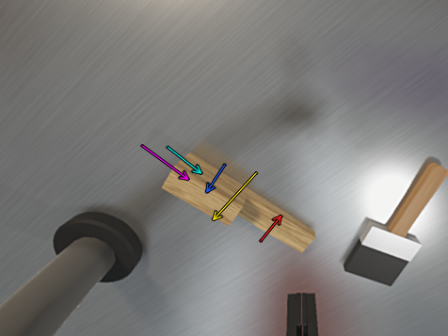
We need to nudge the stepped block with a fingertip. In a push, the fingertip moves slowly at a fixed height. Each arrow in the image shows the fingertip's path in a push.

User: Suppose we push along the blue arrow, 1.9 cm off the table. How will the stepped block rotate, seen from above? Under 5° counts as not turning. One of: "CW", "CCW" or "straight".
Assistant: CCW
